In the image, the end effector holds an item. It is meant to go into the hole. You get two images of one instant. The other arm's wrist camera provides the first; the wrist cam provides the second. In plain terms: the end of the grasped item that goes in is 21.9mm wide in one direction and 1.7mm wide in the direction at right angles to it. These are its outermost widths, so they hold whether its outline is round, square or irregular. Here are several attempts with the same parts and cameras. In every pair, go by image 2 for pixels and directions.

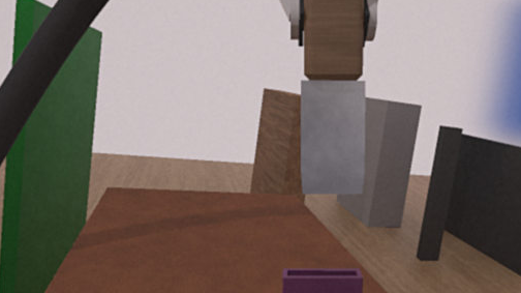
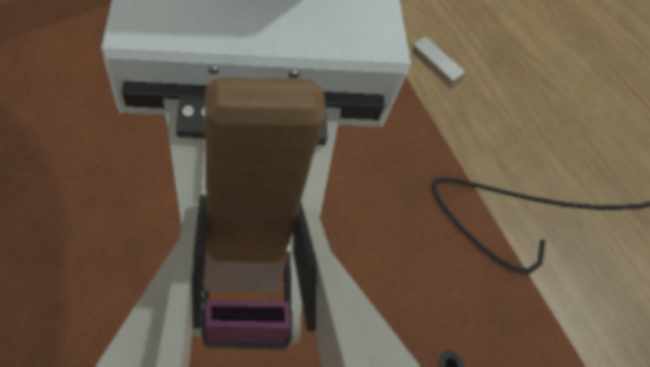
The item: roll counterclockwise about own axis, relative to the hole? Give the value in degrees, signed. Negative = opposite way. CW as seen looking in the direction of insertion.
0
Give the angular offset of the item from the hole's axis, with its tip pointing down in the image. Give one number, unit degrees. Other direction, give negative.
0

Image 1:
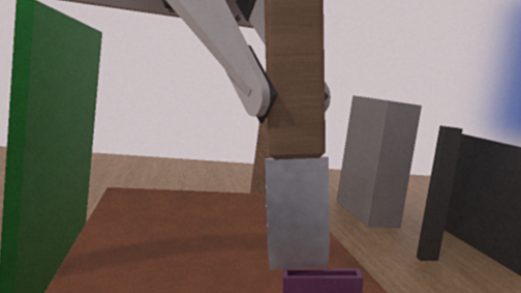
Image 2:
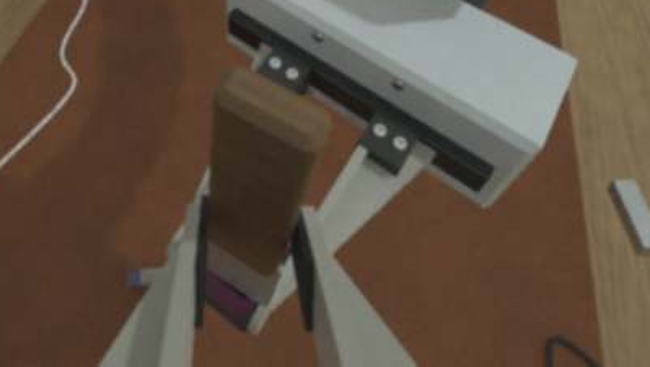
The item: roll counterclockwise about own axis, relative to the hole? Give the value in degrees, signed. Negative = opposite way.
5
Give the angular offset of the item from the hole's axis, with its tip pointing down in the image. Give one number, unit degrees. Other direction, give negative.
0

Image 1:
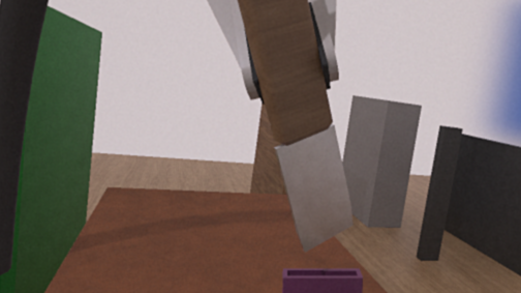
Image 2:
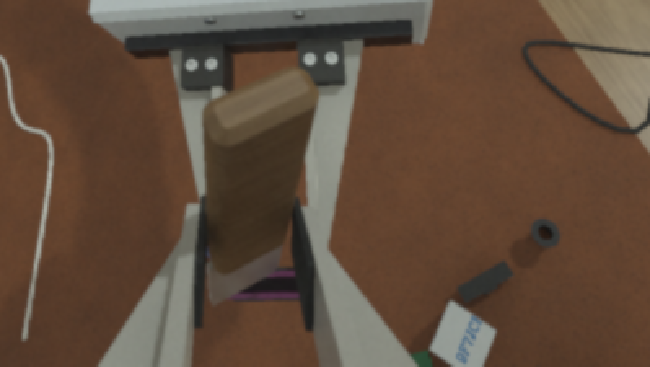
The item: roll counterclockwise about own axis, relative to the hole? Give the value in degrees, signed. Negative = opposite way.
27
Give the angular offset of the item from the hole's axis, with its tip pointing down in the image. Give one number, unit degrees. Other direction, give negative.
15
